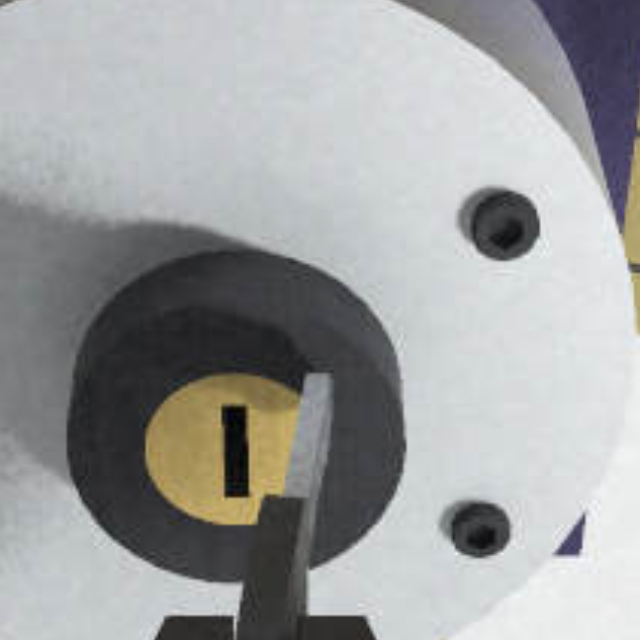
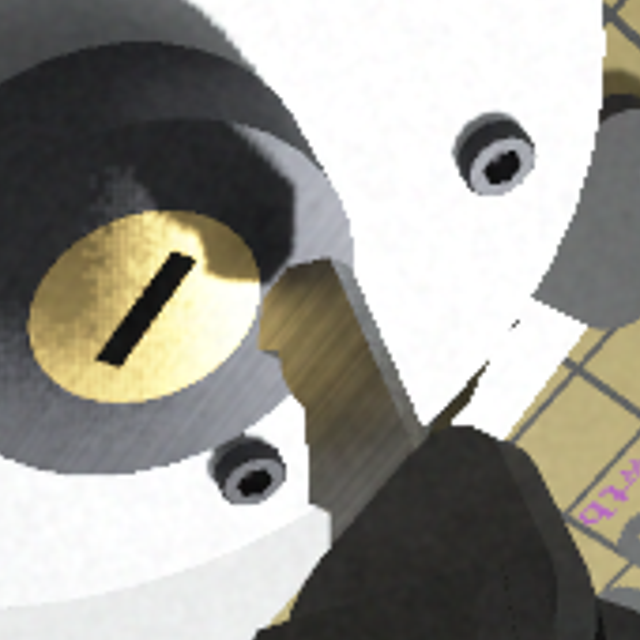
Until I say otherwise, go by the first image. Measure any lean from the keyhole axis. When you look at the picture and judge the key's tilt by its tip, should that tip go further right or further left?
The tip should go further left.
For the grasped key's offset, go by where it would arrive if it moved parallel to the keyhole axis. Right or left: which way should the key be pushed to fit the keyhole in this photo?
It should be pushed to the left.
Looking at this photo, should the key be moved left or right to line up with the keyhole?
It should be moved left.
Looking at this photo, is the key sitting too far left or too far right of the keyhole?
It's sitting too far right.
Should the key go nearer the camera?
No
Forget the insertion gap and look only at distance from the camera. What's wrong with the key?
Too close to the camera.
